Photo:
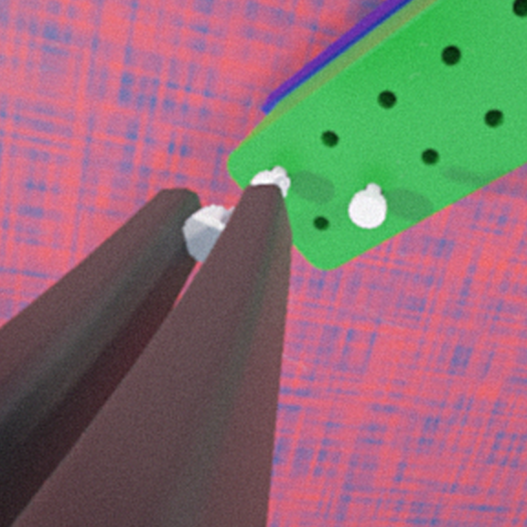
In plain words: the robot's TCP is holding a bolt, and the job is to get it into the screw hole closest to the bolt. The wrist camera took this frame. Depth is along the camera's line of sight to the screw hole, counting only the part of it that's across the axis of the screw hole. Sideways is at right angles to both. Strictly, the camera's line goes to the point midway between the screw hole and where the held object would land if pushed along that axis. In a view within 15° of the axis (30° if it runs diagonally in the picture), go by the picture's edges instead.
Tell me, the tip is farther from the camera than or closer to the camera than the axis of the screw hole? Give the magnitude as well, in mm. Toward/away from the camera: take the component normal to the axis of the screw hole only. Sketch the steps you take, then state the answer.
Tip at [281, 182], screw hole at [329, 139]
Gap along the axis ≈ 33.4 mm
Pushed straight in, it lands at [317, 126]
Its miss has a component of 4.4 px closer to the camera
Scale that way ≈ 3.27 px/mm
Offset = 4.4 / 3.27 = 1.3 mm
Answer: 1.3 mm closer
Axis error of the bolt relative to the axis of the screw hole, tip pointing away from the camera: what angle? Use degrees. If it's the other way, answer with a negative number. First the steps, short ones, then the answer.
Tip at [281, 182]
20 mm back along its center line: [235, 218]
If it were straight, that would be at [249, 231]
The difference has a component of 4.0 px closer to the camera
At about 4.31 px/mm, that's 4.0 / 4.31 = 0.9 mm
Its tail end leans asin(0.9 / 20) = 3° that way, so its tip points farther from the camera
Answer: 3
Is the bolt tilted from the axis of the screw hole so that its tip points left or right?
Right
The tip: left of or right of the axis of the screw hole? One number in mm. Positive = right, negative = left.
-4.8
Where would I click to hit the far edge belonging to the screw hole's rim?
[325, 146]
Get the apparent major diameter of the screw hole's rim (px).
19
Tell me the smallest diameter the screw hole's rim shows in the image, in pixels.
17
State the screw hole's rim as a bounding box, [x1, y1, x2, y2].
[320, 130, 339, 147]
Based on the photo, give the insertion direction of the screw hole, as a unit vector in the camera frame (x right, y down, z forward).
[0.14, -0.47, 0.87]
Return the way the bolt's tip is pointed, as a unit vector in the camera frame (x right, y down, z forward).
[0.26, -0.34, 0.90]
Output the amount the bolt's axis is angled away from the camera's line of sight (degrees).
32
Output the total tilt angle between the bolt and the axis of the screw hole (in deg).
10
